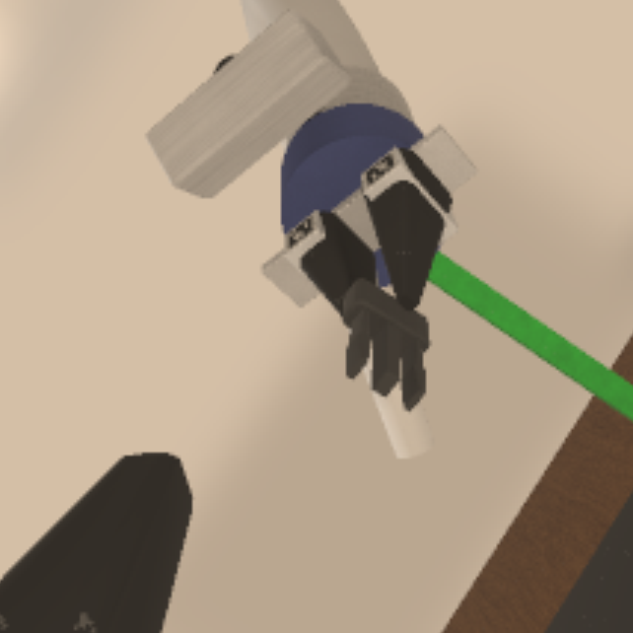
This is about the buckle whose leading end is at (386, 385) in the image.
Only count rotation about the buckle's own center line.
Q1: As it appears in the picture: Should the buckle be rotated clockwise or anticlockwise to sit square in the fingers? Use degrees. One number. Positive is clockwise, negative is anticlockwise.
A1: 15
